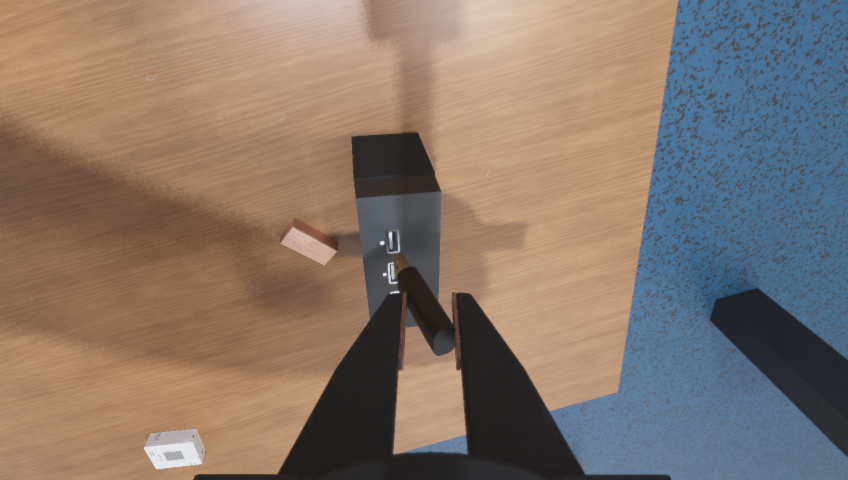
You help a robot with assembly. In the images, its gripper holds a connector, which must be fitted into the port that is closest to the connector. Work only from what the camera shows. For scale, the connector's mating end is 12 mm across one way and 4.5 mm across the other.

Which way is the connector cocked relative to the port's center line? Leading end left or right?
left
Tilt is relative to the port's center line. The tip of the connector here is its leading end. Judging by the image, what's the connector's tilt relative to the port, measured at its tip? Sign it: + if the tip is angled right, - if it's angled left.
-14°
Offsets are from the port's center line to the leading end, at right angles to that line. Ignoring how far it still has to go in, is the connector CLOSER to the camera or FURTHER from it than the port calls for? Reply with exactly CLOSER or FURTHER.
FURTHER
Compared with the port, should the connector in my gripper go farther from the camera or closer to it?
It should go closer to the camera.
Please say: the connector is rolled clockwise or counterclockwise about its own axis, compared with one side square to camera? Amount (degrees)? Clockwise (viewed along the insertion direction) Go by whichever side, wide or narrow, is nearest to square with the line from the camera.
clockwise, 21 degrees
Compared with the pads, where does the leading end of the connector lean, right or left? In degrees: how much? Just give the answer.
left, 24 degrees
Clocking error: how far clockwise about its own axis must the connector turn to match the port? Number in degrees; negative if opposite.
+1
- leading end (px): [397, 263]
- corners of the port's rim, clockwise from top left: [387, 231], [397, 230], [398, 251], [388, 252]
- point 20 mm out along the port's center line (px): [397, 267]
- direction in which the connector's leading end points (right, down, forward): [-0.39, -0.53, 0.75]
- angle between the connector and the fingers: 24 degrees
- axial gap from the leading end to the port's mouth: 13 mm
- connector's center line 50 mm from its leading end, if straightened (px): [413, 349]
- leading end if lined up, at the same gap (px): [395, 258]
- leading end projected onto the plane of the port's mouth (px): [394, 246]
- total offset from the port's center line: 3 mm
